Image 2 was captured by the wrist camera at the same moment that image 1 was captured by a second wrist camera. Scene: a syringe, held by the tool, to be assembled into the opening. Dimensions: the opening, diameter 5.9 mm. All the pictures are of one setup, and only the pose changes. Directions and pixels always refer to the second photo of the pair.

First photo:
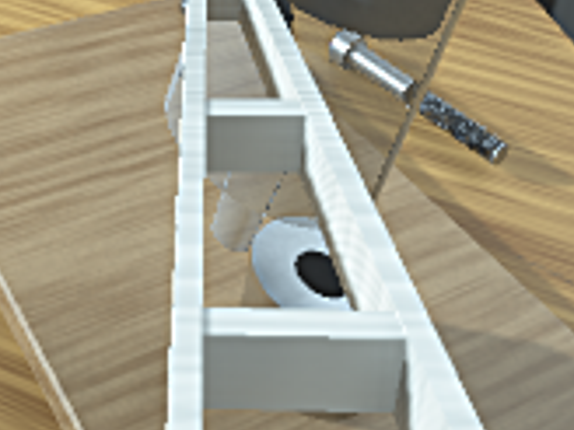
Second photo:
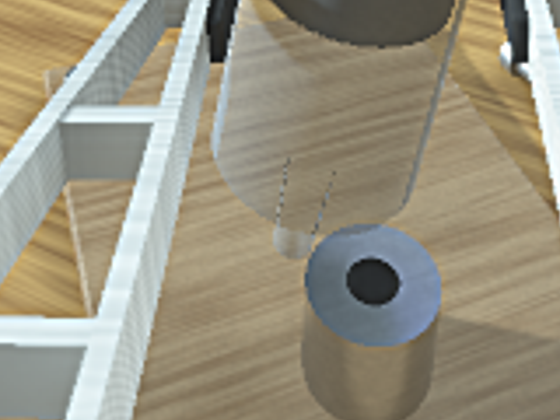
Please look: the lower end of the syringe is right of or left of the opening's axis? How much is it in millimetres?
Left, 9 mm
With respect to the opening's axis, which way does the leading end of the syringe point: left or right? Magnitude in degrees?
Left, 8.3°
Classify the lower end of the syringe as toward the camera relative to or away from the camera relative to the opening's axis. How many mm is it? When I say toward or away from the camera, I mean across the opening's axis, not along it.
Away, 4 mm
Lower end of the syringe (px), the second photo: (292, 243)
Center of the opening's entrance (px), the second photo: (373, 281)
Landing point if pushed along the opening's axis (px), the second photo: (292, 246)

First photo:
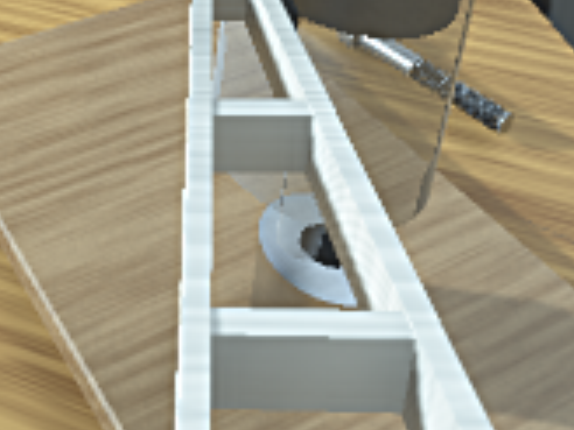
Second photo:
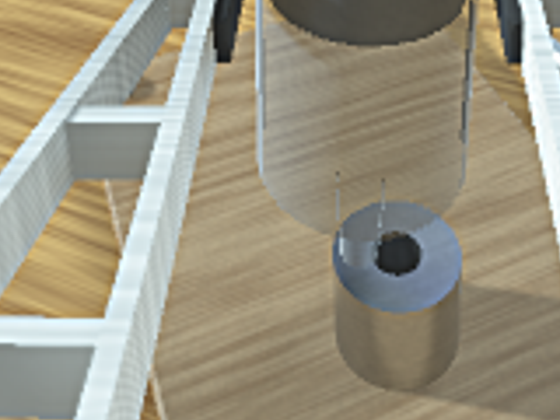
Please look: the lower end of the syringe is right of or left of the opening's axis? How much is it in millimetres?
Left, 4 mm
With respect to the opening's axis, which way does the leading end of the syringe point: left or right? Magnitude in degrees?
Left, 2.1°
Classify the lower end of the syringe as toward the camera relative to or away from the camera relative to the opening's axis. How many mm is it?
Toward, 2 mm
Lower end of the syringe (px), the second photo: (358, 250)
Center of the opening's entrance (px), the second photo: (396, 253)
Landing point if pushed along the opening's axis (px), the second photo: (359, 269)
